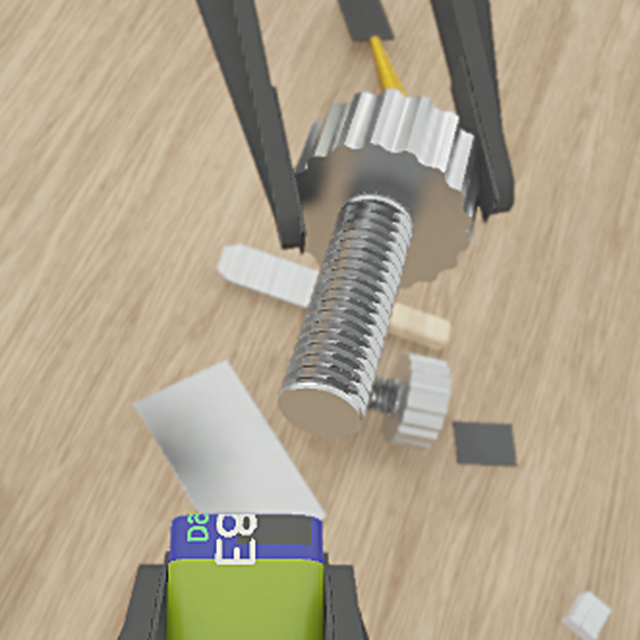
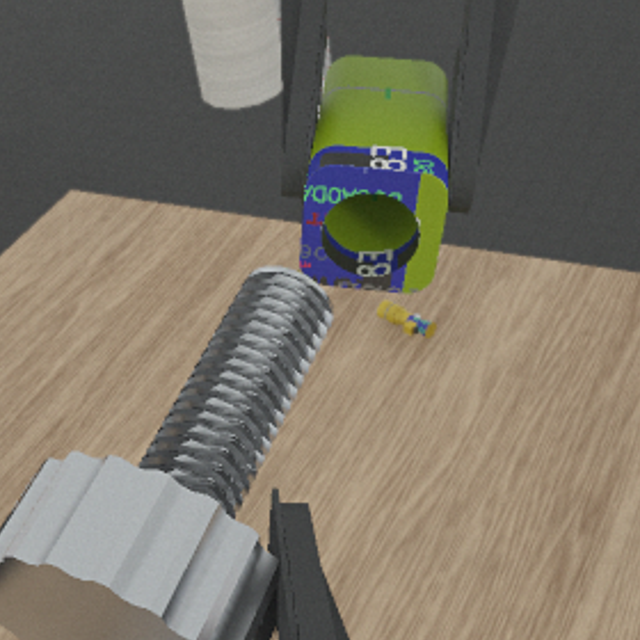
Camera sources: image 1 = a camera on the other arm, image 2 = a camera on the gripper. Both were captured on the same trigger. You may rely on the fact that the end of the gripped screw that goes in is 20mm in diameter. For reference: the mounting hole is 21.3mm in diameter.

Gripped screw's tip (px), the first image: (319, 413)
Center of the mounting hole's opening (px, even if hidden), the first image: (249, 534)
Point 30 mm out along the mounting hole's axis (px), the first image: (251, 400)
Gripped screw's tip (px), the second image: (289, 300)
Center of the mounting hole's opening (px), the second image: (369, 235)
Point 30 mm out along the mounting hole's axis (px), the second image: (362, 318)
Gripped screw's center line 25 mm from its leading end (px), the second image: (239, 392)
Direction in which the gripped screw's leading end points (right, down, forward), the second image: [0.42, -0.72, 0.55]
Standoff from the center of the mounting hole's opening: 26.9 mm
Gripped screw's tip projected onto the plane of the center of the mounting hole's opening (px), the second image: (302, 228)
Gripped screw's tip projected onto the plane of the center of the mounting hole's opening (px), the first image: (320, 534)
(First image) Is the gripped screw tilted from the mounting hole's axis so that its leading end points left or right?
Left
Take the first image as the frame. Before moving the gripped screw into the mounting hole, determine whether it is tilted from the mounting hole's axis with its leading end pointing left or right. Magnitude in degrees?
Left, 14.8°
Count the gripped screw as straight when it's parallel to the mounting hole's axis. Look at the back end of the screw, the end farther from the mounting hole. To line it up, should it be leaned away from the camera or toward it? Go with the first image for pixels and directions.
Toward it
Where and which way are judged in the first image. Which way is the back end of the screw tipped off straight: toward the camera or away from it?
The back end is tipped away from the camera.
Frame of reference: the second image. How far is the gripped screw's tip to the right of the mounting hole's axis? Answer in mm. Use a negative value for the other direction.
-14.7
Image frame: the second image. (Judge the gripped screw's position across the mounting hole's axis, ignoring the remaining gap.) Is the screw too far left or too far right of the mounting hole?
left
